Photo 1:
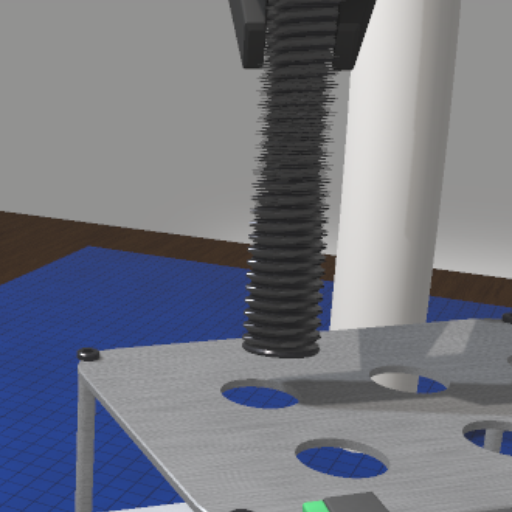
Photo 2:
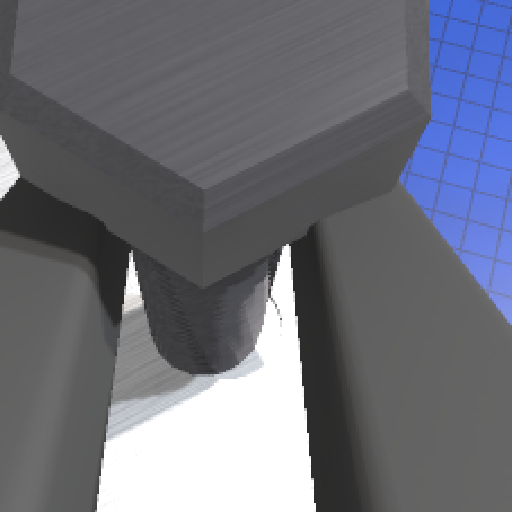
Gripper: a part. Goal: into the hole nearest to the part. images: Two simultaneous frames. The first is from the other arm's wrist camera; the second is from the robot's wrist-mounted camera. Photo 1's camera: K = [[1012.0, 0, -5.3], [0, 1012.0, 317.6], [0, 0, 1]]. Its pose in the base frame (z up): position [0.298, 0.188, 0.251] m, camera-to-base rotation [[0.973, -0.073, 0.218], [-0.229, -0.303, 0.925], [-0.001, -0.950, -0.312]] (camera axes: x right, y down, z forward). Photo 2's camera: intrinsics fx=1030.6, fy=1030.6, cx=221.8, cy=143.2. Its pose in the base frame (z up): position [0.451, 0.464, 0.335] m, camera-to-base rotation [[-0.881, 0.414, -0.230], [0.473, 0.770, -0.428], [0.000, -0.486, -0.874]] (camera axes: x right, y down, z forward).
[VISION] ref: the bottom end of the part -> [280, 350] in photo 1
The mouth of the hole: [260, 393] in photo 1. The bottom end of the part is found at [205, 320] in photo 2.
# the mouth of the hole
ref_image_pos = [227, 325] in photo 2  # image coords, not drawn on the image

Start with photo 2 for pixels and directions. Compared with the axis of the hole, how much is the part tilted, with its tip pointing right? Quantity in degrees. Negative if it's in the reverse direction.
-1
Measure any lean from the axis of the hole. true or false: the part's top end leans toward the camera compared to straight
true
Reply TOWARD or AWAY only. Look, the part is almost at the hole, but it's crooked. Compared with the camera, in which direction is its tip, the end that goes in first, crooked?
AWAY
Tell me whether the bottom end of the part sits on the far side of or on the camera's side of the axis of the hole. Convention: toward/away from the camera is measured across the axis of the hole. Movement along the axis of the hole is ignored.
camera's side
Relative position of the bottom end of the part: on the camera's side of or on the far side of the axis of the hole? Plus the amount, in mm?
3 mm to the camera's side
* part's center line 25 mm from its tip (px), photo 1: [286, 253]
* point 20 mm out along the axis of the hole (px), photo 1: [266, 319]
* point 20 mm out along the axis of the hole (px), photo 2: [228, 286]
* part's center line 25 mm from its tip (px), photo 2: [206, 286]
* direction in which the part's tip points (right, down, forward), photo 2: [-0.02, 0.37, 0.93]
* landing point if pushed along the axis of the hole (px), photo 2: [206, 340]
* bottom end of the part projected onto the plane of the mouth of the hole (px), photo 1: [276, 390]
